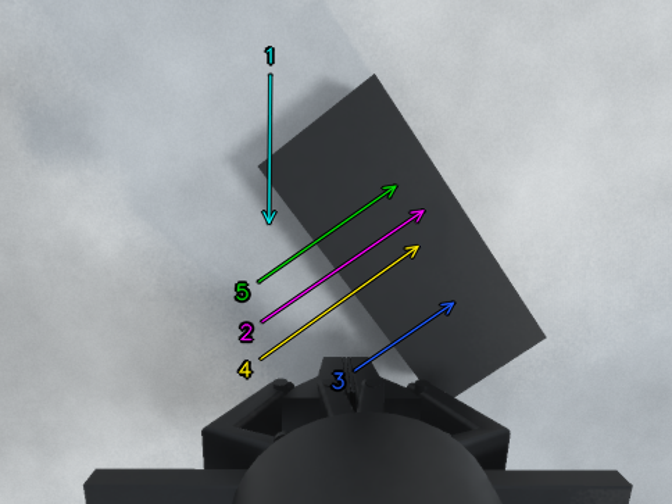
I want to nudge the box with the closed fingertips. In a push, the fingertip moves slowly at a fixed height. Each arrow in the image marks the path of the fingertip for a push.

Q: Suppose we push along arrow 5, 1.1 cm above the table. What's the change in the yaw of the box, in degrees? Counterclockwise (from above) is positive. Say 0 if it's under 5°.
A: -49
